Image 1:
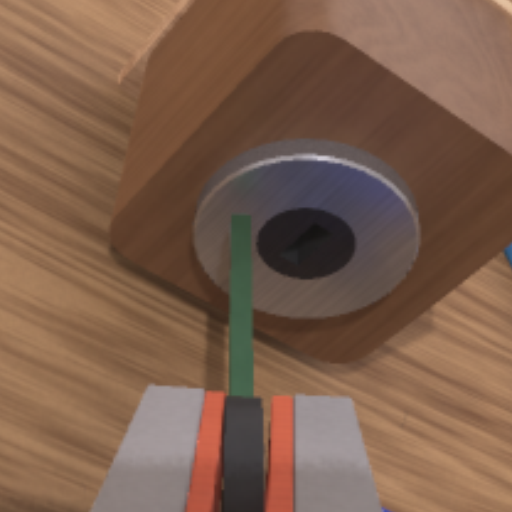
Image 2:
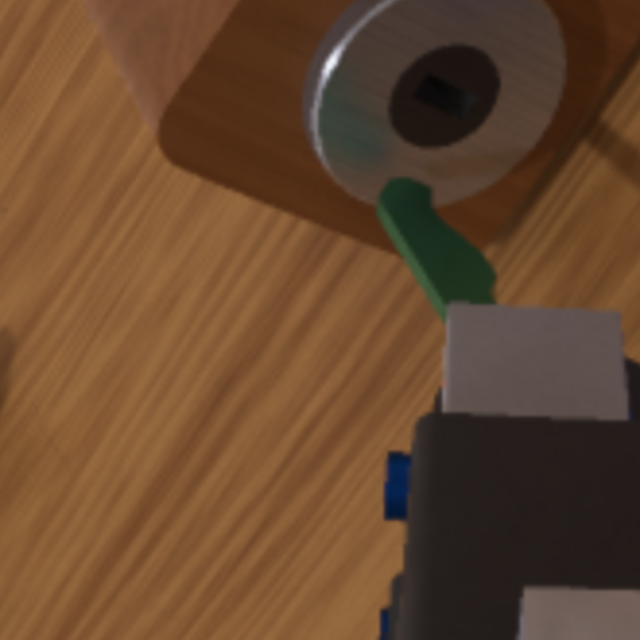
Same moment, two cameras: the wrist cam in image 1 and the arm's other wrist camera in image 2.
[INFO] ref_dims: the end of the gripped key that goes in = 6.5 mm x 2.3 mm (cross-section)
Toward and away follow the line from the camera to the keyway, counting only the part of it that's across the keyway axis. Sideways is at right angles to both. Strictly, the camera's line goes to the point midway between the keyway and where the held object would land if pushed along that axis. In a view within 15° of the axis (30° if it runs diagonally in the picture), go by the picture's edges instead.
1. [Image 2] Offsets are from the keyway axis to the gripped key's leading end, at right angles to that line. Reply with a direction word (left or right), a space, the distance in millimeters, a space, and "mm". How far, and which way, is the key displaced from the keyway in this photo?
left 9 mm

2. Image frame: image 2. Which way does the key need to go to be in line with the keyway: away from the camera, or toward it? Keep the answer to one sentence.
It needs to go toward the camera.

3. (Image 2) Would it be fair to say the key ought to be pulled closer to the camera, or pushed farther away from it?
pulled

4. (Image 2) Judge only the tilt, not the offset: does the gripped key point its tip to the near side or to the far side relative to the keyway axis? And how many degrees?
Far side, 5°

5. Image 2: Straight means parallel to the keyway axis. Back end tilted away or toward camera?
toward
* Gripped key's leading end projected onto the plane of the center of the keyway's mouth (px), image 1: [241, 205]
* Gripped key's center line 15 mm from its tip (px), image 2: [448, 264]
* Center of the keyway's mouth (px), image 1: [306, 244]

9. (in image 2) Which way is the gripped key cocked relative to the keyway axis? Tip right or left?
Right

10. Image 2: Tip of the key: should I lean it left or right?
Left.
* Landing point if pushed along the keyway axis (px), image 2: [388, 173]
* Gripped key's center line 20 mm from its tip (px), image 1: [240, 340]
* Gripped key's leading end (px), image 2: [398, 187]

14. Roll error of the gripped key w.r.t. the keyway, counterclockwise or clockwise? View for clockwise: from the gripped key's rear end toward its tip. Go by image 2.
Counterclockwise

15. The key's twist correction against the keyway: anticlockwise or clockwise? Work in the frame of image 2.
The twist correction is clockwise.
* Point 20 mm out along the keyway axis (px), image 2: [531, 201]
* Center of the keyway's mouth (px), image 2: [444, 97]
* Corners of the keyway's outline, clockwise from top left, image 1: [278, 254], [314, 222], [334, 233], [297, 265]
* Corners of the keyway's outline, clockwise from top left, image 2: [427, 73], [478, 97], [461, 120], [410, 96]
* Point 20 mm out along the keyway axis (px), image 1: [303, 369]
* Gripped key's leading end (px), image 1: [240, 220]

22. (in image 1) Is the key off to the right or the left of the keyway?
It's off to the left.

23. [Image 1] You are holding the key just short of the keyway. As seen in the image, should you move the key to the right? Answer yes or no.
Yes
